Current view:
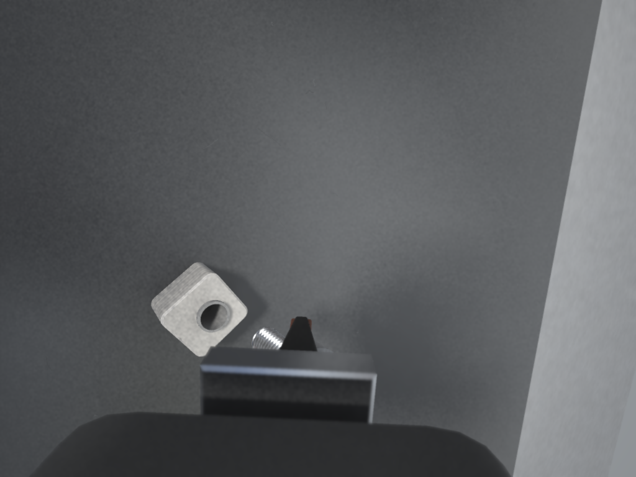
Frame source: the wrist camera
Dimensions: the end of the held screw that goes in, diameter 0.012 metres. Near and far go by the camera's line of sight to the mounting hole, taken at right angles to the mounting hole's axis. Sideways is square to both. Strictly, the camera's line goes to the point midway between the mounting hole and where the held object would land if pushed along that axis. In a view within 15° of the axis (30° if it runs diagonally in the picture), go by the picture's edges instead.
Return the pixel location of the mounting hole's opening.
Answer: (214, 317)
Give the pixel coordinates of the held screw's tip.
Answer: (264, 339)
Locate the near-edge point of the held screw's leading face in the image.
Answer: (256, 331)
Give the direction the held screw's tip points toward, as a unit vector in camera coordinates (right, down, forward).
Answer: [-0.55, -0.15, 0.82]
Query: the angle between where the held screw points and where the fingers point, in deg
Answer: 33.9
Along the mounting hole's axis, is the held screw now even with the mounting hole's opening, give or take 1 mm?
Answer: no
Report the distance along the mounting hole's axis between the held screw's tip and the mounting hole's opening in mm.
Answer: 36.4 mm
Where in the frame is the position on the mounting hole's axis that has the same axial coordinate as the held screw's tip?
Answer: (244, 349)
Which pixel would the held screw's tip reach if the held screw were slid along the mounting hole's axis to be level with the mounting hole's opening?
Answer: (231, 309)
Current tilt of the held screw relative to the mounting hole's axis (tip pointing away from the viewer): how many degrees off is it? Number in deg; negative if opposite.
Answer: +2.6
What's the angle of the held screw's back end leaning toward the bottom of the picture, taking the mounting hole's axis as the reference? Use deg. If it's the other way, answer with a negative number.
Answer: -1.5
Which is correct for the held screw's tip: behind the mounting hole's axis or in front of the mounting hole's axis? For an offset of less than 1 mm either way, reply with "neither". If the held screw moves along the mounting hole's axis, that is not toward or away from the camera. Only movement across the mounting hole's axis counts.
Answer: behind
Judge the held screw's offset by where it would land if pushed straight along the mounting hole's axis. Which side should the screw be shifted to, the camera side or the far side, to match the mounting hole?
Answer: The camera side, 3.8 mm.
